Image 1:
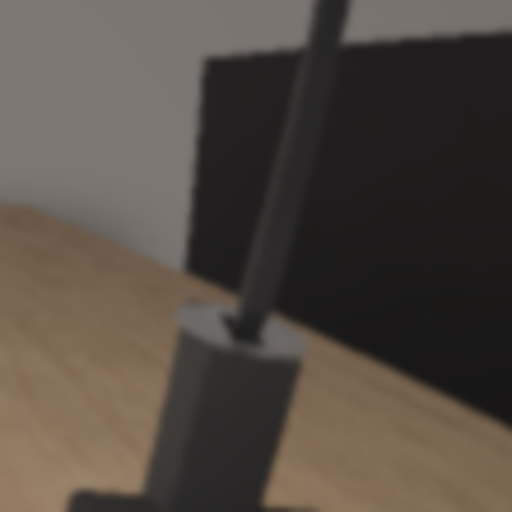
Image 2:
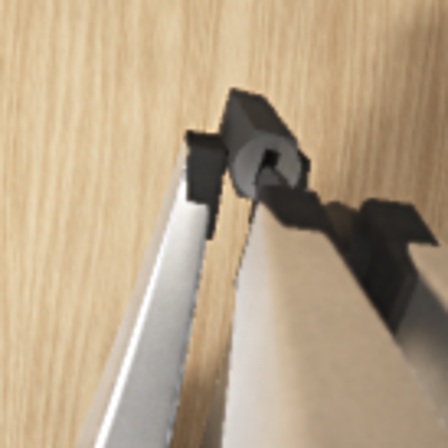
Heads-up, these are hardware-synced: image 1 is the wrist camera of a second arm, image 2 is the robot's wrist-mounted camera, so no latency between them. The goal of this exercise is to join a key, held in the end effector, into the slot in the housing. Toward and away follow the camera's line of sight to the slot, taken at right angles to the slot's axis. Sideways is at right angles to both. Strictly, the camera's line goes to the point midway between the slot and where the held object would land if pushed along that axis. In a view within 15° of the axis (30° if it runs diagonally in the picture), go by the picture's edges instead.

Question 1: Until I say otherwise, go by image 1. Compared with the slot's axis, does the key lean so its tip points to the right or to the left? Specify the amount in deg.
left, 3°
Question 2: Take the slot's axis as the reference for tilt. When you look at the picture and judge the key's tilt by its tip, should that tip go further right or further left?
The tip should go further right.
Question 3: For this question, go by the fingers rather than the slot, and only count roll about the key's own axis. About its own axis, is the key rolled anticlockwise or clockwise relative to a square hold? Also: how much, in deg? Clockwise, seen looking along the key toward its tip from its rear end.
clockwise, 14°
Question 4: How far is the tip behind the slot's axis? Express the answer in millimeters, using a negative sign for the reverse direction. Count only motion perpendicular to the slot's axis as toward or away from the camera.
-1
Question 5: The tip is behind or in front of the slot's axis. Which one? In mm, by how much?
in front, 1 mm
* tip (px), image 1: (245, 333)
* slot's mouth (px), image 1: (241, 329)
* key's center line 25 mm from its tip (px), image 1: (318, 60)
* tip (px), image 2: (264, 176)
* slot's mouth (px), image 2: (267, 168)
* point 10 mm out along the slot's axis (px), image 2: (275, 185)
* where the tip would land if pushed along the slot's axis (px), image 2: (264, 176)
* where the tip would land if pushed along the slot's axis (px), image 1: (244, 335)
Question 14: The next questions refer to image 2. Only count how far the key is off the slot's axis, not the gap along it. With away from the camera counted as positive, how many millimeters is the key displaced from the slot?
1 mm
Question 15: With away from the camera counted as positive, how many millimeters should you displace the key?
-1 mm
